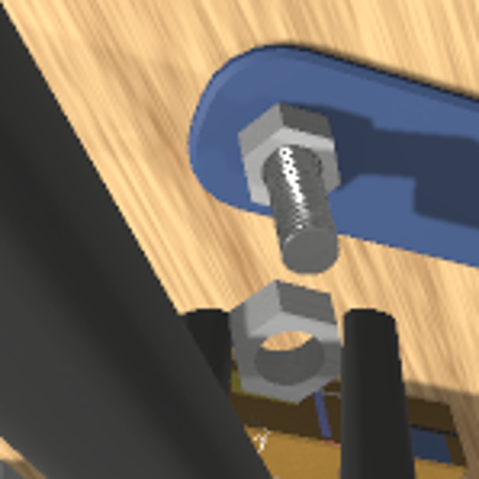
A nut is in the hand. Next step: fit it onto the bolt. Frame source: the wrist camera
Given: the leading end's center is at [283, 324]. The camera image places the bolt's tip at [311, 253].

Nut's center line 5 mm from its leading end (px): [288, 349]
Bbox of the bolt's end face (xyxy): [281, 228, 340, 276]
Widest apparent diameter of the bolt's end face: 59 px
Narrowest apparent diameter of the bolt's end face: 47 px
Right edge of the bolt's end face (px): [339, 247]
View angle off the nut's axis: 39 deg
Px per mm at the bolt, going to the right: 7.7
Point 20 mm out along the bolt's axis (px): [334, 353]
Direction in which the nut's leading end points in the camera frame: [-0.17, -0.64, 0.75]
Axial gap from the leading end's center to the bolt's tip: 9.4 mm
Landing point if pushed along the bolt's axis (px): [274, 278]

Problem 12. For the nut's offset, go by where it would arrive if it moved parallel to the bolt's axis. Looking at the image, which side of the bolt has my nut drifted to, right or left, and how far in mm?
Left, 5.4 mm

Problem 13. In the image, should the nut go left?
No

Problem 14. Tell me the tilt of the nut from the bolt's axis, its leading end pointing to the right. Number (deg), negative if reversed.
0

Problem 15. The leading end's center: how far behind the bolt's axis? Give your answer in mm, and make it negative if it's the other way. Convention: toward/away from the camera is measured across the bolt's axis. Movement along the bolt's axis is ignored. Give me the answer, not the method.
2.9
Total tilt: 1 deg
